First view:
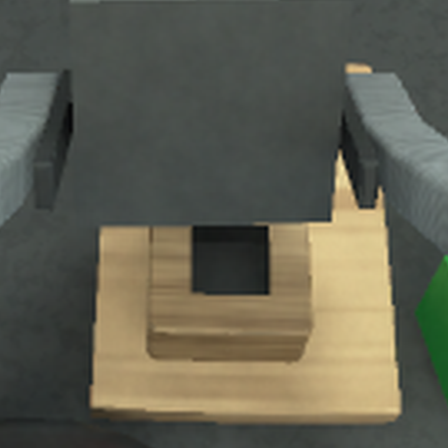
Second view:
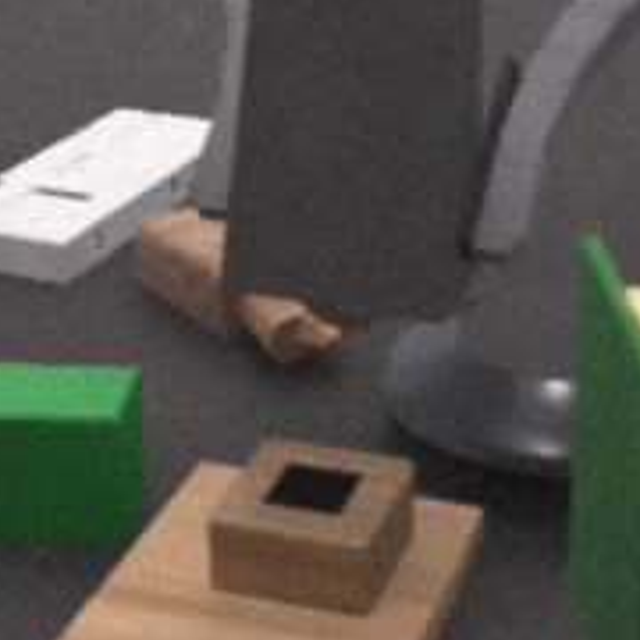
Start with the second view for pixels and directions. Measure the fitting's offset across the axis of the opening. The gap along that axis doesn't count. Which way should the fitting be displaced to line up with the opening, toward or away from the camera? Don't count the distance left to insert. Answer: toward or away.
away

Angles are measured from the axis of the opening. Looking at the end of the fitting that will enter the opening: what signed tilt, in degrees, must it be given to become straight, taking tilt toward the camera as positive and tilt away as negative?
-3°

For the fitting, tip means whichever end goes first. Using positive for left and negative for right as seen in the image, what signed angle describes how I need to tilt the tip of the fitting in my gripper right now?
-4°

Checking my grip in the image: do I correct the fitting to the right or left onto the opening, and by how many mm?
Left, 5.7 mm

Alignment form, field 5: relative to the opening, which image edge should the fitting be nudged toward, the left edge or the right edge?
Left edge
